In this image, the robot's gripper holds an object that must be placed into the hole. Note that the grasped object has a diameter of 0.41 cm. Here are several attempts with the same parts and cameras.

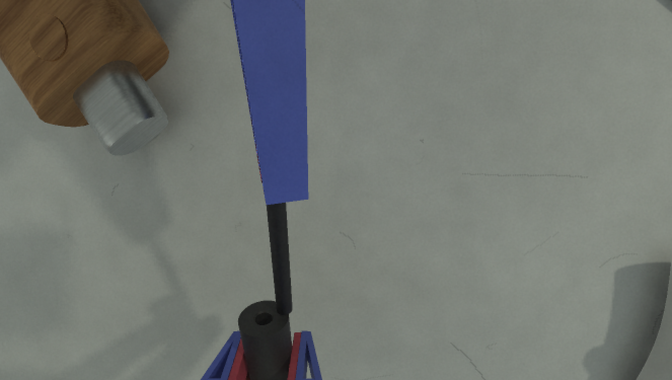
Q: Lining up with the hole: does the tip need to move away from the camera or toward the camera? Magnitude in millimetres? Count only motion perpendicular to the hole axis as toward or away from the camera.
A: toward, 1.0 mm
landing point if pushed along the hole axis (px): (284, 311)
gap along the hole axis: 0.2 mm

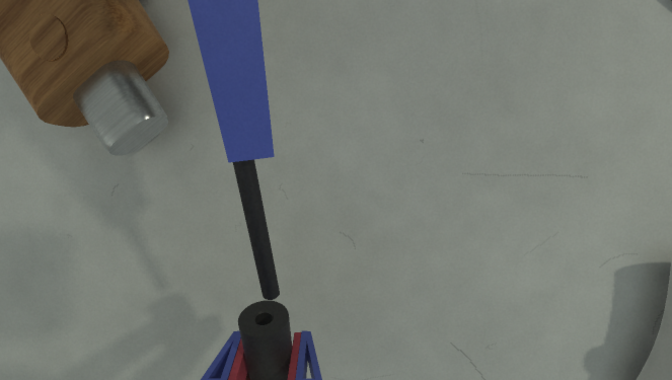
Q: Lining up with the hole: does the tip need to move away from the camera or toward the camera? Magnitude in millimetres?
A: away, 1.9 mm
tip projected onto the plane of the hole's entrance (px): (275, 321)
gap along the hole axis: 8.5 mm

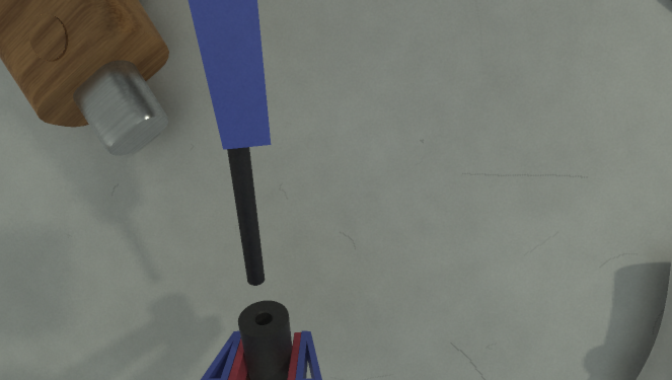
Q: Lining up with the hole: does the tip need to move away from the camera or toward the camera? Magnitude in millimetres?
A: toward, 1.3 mm
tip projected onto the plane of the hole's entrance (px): (261, 314)
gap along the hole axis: 11.0 mm

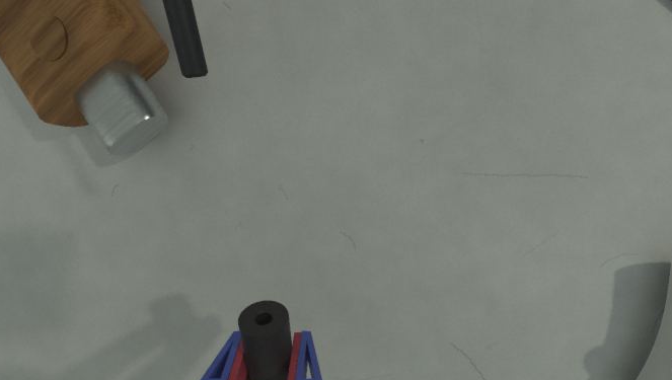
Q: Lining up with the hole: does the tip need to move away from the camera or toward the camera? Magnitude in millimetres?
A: 0.0 mm
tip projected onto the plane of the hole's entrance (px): (245, 321)
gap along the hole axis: 56.5 mm

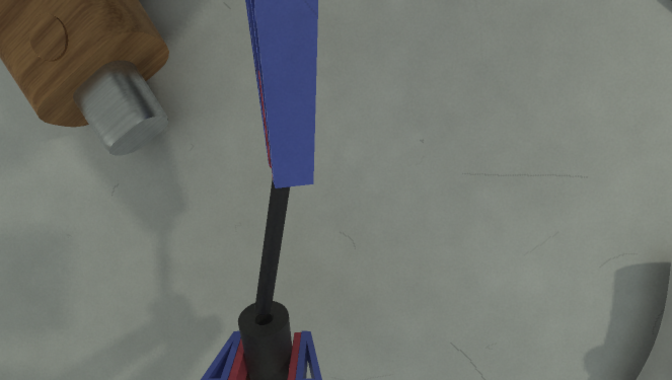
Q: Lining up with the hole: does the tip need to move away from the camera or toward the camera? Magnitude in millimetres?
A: toward, 0.1 mm
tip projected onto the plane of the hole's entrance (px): (263, 317)
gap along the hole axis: 2.0 mm

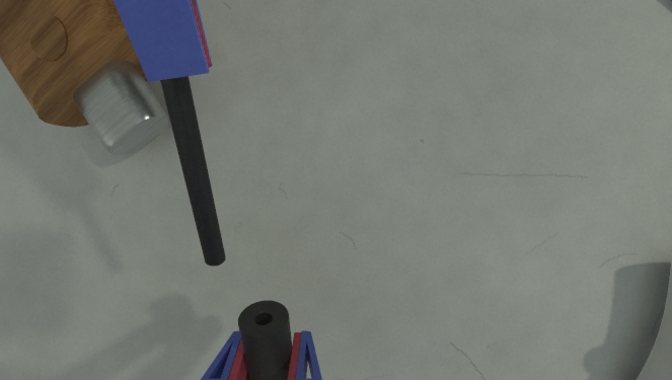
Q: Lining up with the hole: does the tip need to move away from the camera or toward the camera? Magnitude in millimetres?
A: away, 3.8 mm
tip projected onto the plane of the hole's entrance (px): (233, 336)
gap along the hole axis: 22.4 mm

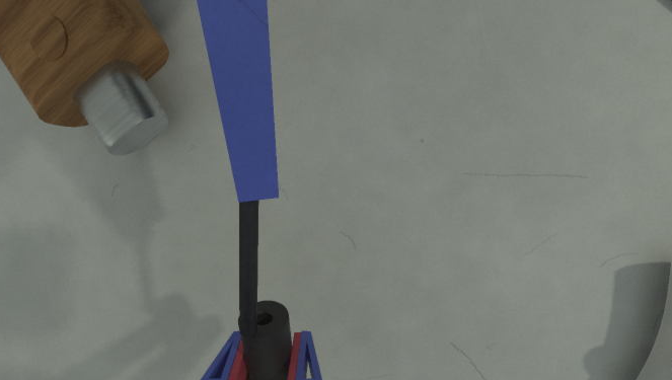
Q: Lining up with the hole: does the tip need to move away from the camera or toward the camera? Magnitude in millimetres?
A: away, 4.6 mm
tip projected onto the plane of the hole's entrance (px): (248, 335)
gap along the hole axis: 0.6 mm

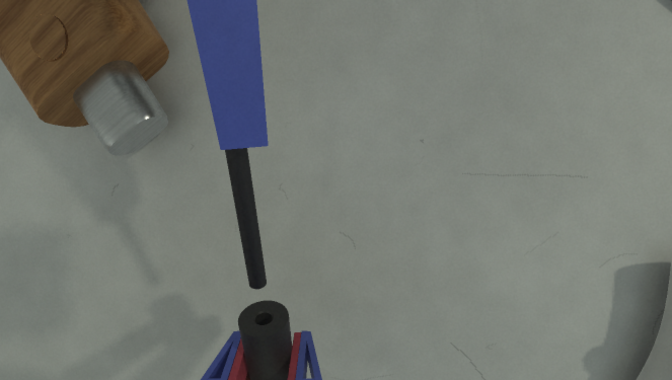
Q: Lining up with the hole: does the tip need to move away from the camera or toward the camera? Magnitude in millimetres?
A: 0.0 mm
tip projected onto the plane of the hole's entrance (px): (263, 317)
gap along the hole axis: 10.9 mm
